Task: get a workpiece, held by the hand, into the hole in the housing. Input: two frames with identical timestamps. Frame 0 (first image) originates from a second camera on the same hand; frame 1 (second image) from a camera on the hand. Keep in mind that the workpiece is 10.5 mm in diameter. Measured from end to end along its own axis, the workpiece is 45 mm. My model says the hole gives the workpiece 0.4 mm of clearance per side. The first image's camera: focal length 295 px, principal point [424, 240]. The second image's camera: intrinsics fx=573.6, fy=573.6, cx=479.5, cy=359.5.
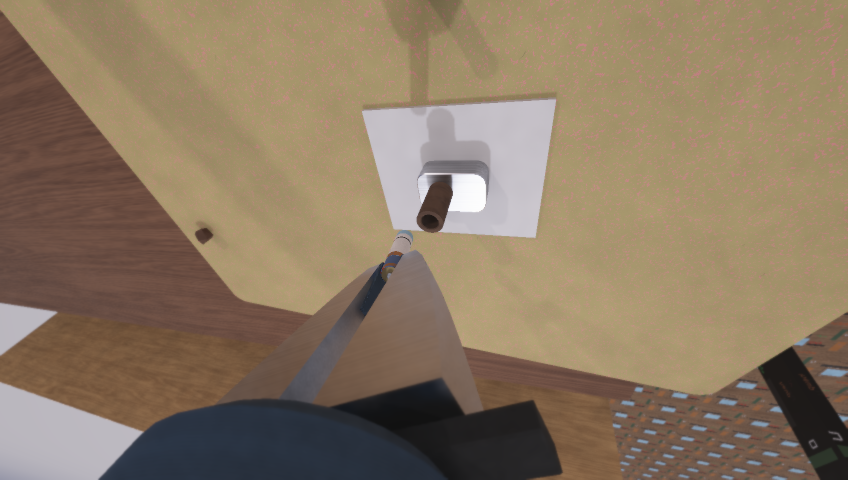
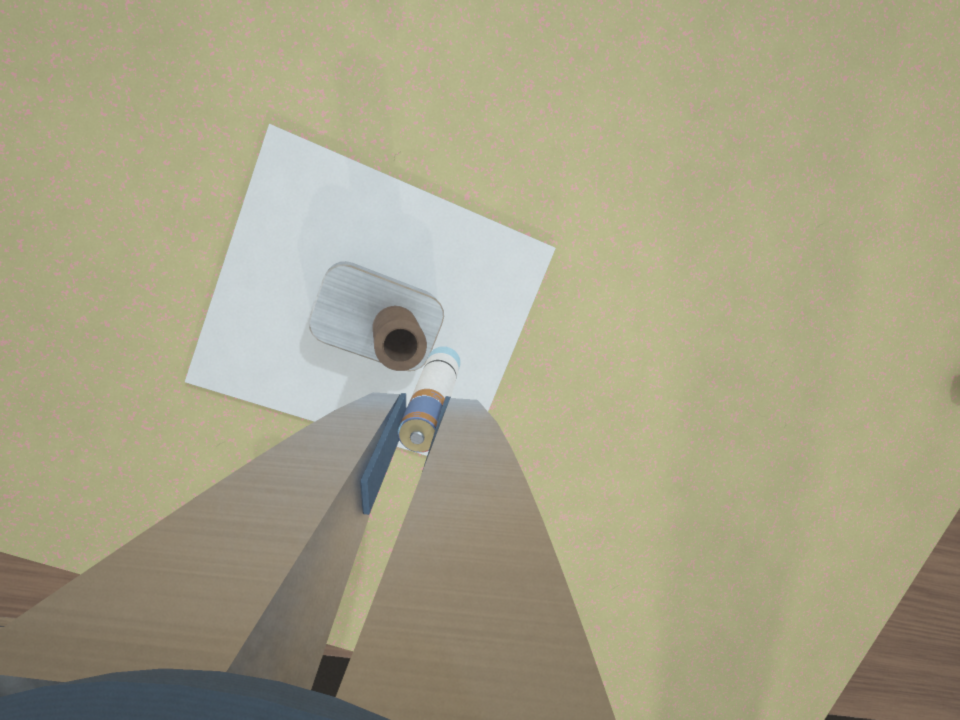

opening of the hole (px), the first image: [429, 222]
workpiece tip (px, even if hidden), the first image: [404, 237]
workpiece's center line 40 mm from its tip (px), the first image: [392, 271]
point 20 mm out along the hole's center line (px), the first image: [421, 243]
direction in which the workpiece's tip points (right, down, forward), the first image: [0.10, -0.42, 0.90]
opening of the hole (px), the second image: [400, 345]
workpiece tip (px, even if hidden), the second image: [444, 360]
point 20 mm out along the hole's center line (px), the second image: [404, 359]
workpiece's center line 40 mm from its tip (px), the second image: [420, 427]
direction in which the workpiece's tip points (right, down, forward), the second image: [0.10, -0.42, 0.90]
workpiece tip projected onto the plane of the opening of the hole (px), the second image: [439, 352]
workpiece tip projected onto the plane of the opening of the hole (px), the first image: [410, 224]
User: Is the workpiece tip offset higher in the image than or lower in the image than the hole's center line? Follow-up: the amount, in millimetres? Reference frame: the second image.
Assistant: lower, 2.8 mm
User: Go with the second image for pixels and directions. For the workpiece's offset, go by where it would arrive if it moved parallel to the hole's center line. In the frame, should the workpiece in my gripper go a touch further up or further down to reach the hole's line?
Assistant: up
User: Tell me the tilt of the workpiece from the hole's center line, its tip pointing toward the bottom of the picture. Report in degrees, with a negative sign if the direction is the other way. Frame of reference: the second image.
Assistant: -12
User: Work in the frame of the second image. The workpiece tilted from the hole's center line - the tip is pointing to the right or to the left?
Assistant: right
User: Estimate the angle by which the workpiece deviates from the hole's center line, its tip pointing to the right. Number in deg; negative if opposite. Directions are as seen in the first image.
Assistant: -2
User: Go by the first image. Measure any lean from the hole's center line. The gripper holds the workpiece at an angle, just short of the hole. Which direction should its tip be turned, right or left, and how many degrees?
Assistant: Right, 2 degrees
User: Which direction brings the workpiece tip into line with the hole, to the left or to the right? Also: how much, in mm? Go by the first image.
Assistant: right, 10.8 mm
